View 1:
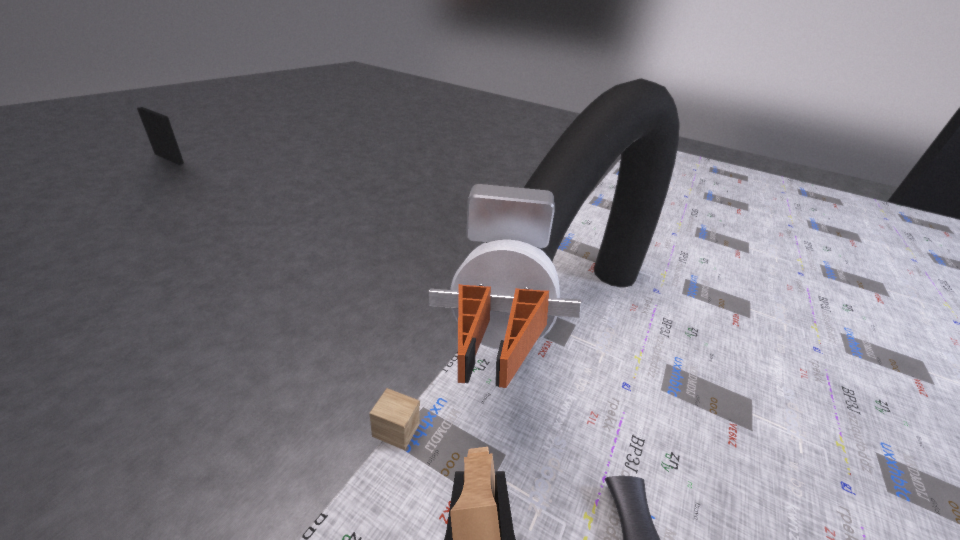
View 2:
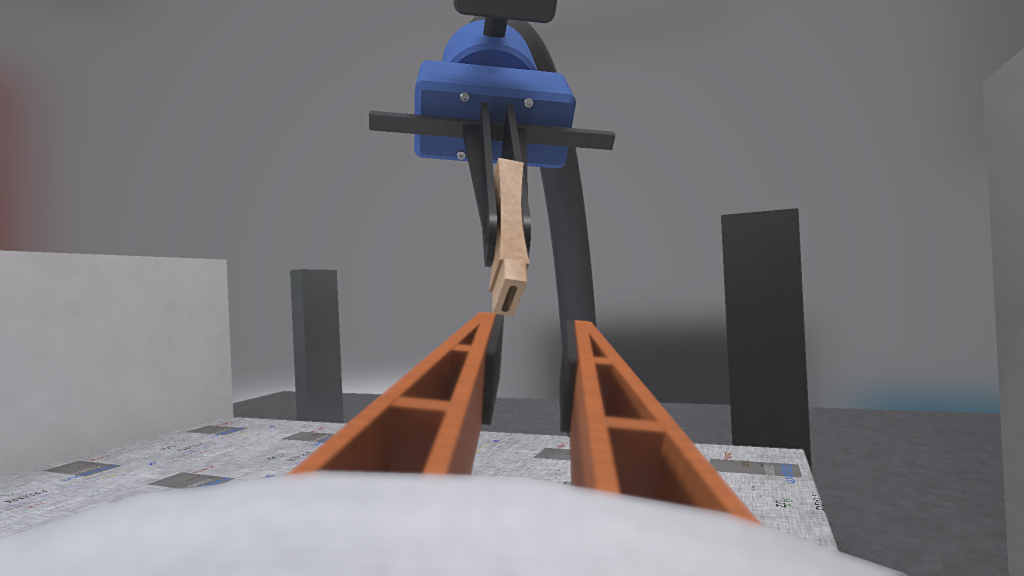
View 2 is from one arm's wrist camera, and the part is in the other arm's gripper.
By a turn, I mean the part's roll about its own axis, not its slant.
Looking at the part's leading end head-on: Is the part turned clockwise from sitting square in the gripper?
yes
